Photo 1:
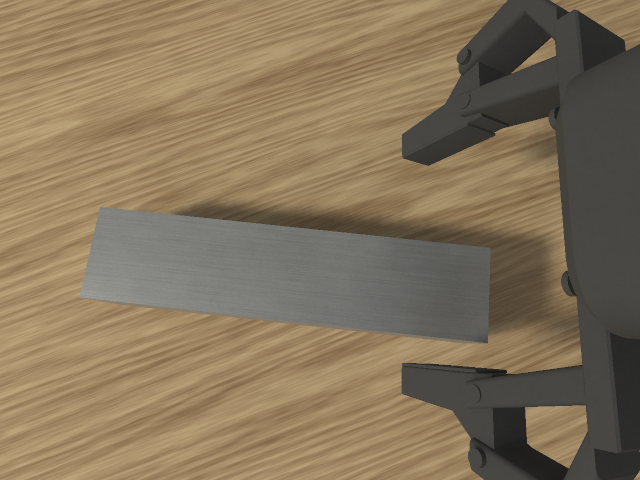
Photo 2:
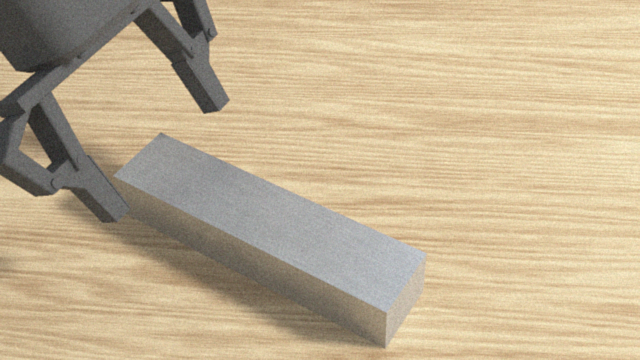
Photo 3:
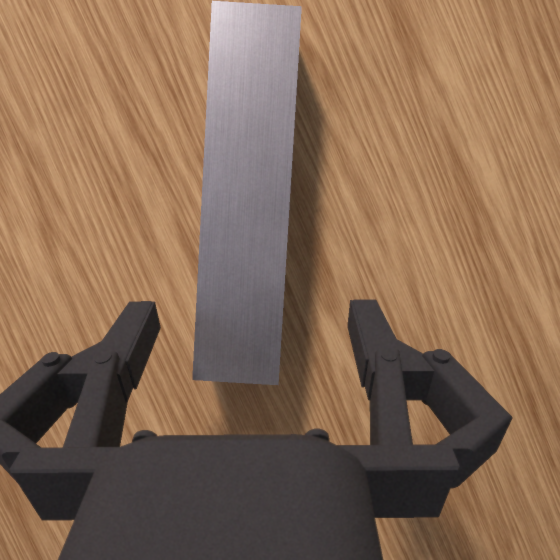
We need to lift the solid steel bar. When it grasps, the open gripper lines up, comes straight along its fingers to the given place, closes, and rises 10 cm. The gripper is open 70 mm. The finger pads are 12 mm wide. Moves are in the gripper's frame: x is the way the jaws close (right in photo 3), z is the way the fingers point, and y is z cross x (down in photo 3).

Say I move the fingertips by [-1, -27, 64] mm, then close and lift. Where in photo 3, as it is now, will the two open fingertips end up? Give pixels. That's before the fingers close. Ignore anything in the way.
[180, 185] and [330, 183]

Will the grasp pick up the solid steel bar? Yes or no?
Yes

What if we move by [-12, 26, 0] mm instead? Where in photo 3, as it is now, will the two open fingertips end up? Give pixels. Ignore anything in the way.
[138, 366] and [312, 364]

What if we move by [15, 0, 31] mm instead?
[211, 271] and [373, 269]

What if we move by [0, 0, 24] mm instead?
[172, 279] and [340, 278]

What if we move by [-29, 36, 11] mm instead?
[112, 365] and [271, 364]

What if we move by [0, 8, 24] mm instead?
[176, 295] and [338, 294]

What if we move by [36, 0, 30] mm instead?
[258, 271] and [420, 270]

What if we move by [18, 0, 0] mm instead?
[206, 314] and [397, 312]

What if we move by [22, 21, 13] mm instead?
[226, 334] and [390, 332]
